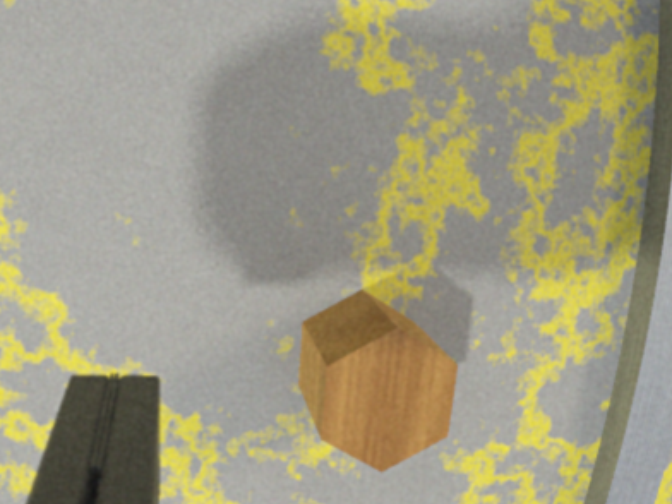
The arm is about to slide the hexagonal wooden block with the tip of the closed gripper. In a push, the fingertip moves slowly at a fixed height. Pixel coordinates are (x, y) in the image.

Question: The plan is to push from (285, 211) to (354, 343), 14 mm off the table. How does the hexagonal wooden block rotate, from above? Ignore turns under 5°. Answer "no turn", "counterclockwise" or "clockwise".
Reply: no turn

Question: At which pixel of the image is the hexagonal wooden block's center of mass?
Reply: (372, 376)
